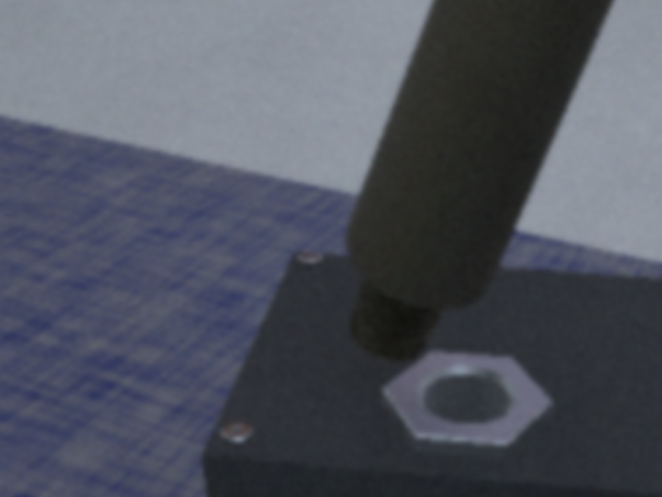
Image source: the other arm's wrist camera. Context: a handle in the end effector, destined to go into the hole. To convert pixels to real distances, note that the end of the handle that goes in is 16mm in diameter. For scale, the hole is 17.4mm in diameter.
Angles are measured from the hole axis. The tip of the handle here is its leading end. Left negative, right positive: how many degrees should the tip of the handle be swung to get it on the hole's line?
16°
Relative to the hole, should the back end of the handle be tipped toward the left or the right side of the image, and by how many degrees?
Toward the left side, 16 degrees
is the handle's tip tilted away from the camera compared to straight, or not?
yes
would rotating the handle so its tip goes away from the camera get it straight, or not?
no
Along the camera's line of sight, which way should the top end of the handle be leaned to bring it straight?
Away from the camera
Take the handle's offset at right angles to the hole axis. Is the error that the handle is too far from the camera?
Yes
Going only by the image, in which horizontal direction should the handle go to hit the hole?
Rightward
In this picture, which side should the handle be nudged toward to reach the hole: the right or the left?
It should be nudged toward the right.
